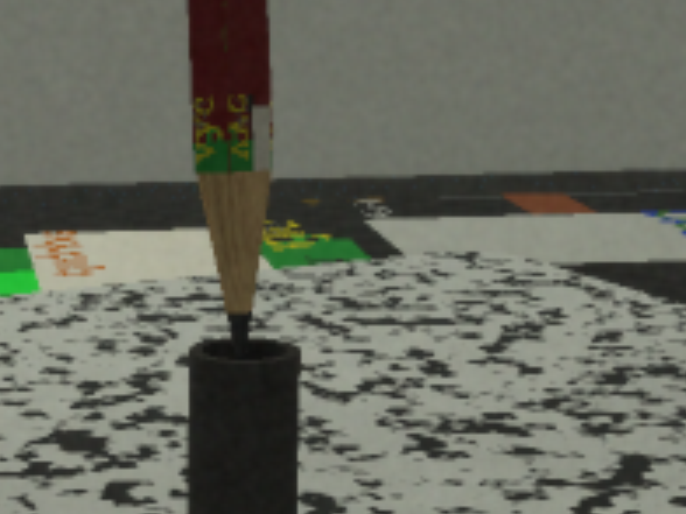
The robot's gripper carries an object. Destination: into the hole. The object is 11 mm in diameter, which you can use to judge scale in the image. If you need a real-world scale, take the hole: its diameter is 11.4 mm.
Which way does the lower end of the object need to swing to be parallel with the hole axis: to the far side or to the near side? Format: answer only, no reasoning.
far side
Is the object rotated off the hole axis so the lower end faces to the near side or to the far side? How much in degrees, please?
near side, 7 degrees
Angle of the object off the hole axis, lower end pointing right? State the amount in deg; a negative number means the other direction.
3
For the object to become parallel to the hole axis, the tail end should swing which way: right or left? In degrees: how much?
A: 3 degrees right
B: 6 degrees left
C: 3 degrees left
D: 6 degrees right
A
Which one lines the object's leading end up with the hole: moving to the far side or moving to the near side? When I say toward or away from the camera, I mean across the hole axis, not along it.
far side
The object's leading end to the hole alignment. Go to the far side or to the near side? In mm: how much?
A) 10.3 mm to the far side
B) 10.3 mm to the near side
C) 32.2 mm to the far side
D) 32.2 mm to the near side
A
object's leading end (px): (240, 357)
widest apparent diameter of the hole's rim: 87 px
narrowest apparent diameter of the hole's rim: 20 px
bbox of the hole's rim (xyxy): [201, 339, 287, 360]
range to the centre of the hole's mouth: 28.0 cm
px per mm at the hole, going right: 7.6
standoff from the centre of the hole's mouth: 1.4 mm
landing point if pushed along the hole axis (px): (240, 368)
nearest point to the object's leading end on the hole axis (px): (244, 339)
